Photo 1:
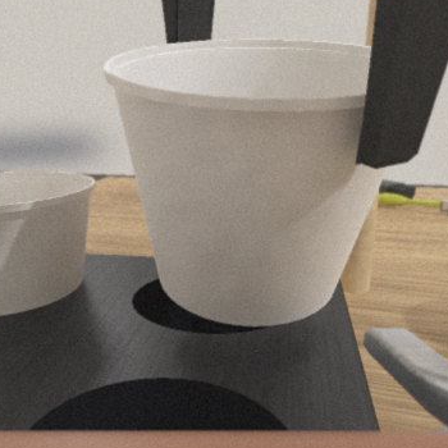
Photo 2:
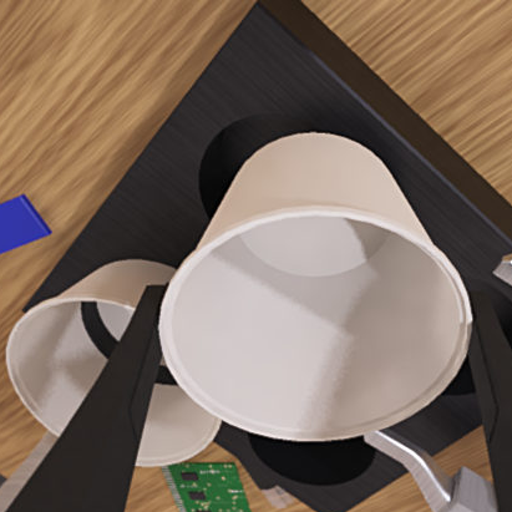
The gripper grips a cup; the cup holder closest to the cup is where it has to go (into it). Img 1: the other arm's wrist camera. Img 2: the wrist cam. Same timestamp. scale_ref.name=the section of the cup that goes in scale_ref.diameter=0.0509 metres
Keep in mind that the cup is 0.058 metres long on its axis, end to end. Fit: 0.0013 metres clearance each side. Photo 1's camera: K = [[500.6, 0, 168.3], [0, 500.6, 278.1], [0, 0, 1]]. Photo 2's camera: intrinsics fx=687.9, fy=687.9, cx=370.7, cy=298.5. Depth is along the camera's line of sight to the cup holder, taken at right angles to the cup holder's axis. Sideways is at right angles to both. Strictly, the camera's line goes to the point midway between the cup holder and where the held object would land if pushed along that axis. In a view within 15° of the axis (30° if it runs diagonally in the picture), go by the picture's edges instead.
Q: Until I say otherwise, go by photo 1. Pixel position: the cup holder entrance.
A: (213, 297)
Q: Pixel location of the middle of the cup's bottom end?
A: (245, 272)
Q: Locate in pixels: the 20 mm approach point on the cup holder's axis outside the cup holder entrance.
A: (214, 237)
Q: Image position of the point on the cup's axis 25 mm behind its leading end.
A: (251, 193)
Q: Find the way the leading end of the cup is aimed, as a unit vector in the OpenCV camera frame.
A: [0.02, 0.84, 0.54]
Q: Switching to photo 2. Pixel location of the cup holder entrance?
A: (279, 195)
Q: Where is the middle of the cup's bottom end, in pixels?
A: (315, 210)
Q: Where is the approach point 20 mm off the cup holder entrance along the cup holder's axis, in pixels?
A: (264, 224)
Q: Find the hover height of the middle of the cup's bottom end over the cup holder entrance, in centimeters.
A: 1.23 cm
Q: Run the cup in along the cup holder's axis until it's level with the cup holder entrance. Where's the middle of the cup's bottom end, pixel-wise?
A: (322, 193)
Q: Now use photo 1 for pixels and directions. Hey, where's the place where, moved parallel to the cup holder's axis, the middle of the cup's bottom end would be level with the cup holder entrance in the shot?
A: (244, 310)
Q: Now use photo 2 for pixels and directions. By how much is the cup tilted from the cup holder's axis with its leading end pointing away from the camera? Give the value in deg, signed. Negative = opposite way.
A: 0
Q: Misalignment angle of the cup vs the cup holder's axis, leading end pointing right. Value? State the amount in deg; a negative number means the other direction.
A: -13
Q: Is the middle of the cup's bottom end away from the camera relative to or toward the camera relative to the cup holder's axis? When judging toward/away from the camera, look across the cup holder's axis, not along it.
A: Toward
